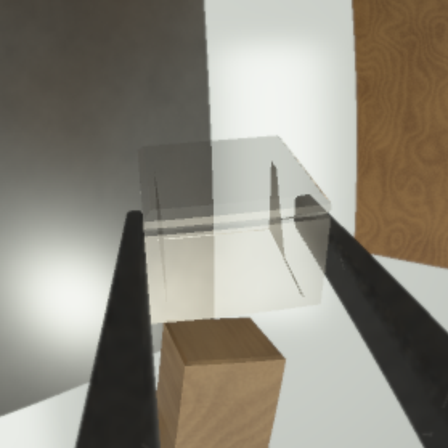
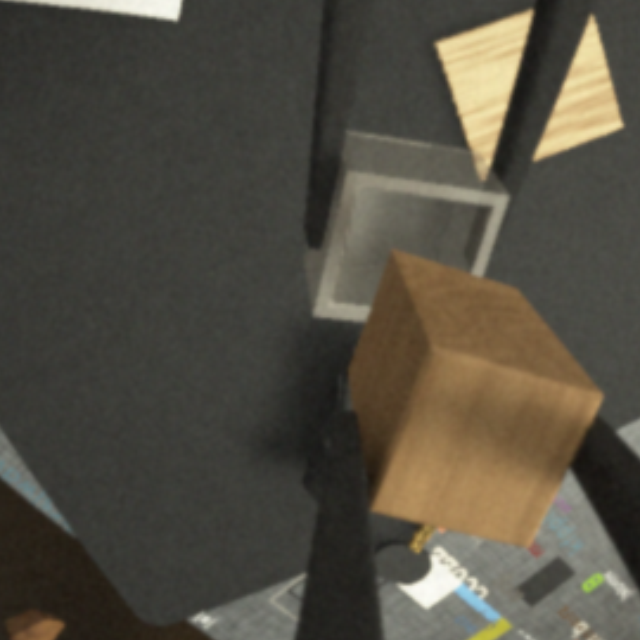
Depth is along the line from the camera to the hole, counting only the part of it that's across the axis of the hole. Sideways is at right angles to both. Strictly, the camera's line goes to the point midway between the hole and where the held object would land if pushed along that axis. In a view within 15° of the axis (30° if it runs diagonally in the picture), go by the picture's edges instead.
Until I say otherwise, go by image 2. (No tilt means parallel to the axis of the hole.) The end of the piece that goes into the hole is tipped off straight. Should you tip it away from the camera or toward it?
toward
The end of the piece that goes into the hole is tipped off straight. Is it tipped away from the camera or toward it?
away
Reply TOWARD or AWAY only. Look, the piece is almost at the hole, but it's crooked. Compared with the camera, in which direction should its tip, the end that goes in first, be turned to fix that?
TOWARD
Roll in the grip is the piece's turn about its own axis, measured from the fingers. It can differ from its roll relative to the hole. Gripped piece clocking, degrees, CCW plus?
-22.6°
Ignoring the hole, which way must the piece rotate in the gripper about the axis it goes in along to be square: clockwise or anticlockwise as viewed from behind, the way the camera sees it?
anticlockwise
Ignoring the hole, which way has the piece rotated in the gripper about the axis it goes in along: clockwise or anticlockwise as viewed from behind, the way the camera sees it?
clockwise
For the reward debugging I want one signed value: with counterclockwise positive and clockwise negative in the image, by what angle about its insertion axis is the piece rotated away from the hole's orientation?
-7.2°
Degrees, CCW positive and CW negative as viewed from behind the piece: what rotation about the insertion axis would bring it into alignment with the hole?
7.2°
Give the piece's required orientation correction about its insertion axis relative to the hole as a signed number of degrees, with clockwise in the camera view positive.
-7.2°
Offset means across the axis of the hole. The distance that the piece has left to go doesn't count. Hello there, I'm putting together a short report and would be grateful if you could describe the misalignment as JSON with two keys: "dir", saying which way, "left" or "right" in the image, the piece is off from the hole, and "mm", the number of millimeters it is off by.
{"dir": "left", "mm": 1.1}
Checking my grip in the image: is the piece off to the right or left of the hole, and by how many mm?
Left, 1.1 mm
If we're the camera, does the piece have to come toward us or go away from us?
toward us
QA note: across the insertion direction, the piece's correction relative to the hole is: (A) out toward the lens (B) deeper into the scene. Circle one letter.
A
